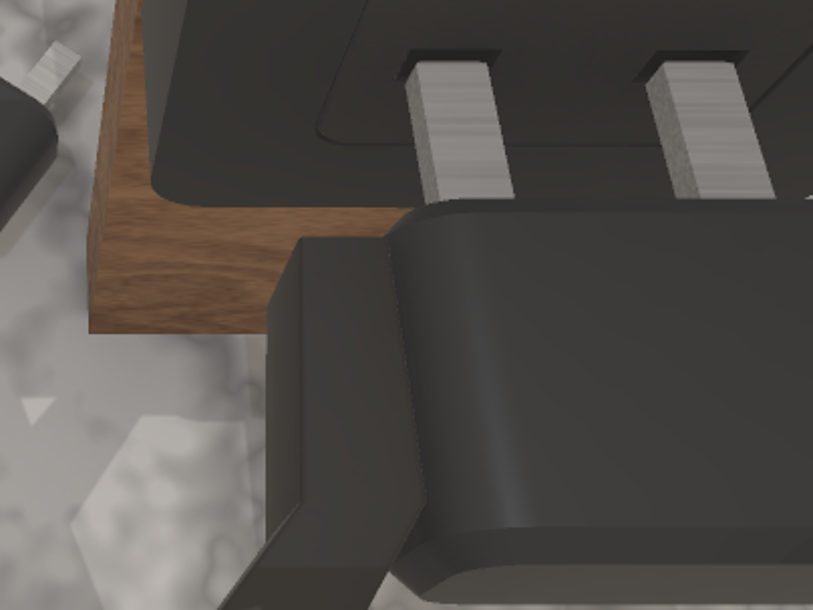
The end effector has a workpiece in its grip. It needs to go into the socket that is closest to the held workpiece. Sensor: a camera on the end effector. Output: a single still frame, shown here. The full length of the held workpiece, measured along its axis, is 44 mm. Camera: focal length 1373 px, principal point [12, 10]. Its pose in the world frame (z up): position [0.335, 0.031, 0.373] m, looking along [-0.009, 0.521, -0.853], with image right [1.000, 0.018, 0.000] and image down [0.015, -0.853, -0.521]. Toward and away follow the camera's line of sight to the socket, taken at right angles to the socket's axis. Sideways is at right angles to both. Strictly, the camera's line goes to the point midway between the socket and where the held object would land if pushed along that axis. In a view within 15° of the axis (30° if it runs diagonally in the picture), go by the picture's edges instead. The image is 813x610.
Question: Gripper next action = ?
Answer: It's lined up and straight, so slide it straight in.
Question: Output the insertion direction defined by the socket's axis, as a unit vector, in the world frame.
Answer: [-0.02, 1.00, 0.00]
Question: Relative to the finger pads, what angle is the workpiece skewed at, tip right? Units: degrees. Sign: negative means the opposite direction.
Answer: 0.0
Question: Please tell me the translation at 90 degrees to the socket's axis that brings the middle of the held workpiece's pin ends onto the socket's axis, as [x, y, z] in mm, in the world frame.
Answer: [0.1, 0.0, 0.3]
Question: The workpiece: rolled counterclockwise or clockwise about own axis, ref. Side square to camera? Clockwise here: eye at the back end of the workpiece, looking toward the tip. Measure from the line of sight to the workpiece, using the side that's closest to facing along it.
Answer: clockwise
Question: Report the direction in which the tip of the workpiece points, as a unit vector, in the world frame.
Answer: [-0.02, 1.00, 0.00]
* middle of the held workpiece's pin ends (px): [566, 69]
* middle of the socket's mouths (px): [568, 66]
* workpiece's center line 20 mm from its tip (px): [616, 280]
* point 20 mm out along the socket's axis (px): [618, 277]
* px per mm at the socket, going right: 11.9
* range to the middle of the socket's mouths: 13.4 cm
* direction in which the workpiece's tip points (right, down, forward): [0.00, -0.85, 0.52]
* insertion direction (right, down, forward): [0.00, -0.85, 0.52]
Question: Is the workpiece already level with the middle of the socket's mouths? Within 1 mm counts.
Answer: yes
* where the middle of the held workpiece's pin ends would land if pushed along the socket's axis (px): [565, 68]
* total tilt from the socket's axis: 0.1°
